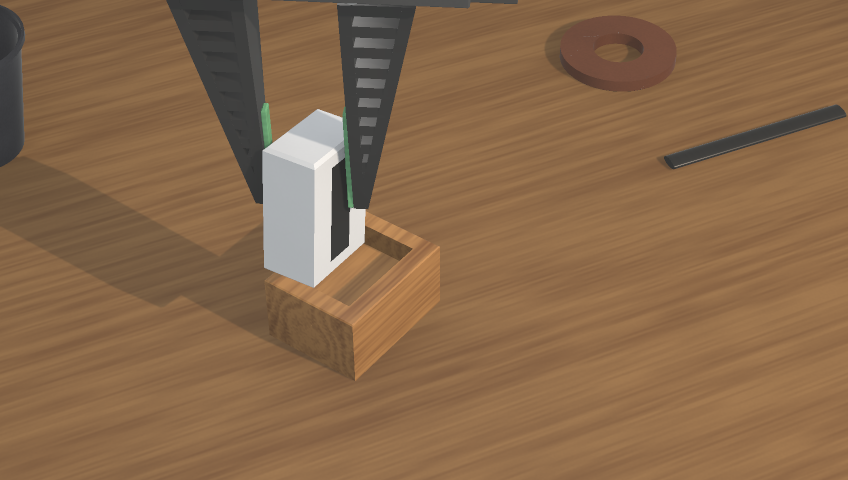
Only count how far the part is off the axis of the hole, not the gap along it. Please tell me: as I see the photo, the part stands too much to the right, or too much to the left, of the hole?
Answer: Too much to the left
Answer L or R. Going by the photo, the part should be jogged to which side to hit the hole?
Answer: R
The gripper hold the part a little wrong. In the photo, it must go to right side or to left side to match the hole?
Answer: Right side
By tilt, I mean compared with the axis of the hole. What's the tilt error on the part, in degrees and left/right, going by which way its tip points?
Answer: 3° left
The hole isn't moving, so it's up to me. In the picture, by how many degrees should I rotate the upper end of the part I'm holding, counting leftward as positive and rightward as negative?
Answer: 3°
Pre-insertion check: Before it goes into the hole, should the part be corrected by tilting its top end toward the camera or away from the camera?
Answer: Its top end should be tilted 6° toward the camera.
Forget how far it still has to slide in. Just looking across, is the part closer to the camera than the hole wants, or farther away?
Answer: closer
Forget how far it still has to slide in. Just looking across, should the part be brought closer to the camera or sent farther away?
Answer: farther away
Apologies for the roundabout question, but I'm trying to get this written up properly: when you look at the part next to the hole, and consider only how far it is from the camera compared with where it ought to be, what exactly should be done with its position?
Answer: Move it farther from the camera
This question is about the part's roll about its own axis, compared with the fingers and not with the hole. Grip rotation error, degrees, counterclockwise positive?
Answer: -25°
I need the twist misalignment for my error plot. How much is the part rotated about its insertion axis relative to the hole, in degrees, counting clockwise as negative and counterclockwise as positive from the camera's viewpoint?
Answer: 6°
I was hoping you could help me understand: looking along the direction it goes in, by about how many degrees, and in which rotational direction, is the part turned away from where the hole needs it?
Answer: 6° counterclockwise
